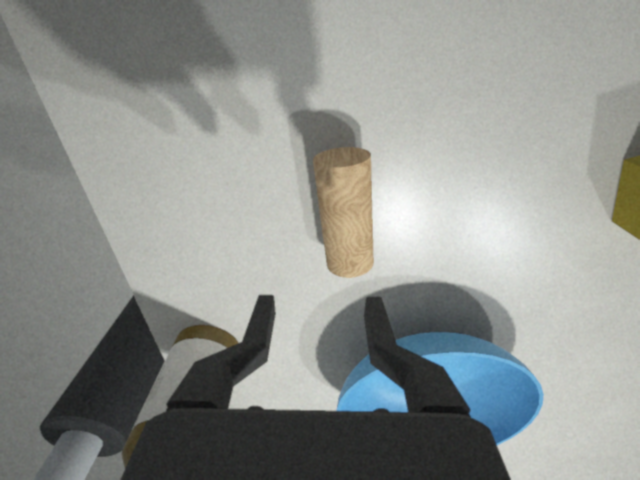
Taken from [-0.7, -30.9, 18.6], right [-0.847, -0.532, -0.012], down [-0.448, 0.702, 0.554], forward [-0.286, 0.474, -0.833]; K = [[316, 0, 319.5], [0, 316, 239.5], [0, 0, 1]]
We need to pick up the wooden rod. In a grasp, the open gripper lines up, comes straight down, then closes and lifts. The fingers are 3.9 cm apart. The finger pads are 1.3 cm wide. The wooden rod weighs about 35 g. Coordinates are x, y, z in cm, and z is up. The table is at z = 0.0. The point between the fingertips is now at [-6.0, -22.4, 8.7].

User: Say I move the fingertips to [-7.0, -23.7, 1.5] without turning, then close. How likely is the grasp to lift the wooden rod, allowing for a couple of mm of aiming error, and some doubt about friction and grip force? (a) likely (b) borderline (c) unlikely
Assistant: a

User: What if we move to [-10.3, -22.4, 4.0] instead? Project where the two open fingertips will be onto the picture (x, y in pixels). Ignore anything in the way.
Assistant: [349, 276] and [414, 278]

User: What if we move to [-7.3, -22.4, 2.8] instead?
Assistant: [307, 243] and [372, 244]
